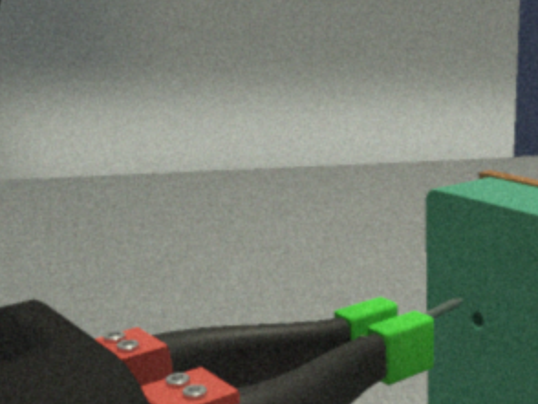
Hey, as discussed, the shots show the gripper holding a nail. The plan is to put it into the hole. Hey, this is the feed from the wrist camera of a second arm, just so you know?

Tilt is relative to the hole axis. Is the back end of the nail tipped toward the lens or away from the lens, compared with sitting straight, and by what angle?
Toward the lens, 7°
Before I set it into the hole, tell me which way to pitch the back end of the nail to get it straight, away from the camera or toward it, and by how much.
Away from the camera by 7°
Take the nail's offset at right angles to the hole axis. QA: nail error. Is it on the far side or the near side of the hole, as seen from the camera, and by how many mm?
Near side, 4.4 mm
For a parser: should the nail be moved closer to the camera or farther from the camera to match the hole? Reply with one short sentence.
It should be moved farther from the camera.
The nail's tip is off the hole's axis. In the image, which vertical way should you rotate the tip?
Down
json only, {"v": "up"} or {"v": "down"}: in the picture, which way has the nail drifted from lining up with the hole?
{"v": "up"}
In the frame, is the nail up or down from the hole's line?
It's up from the line in the frame.
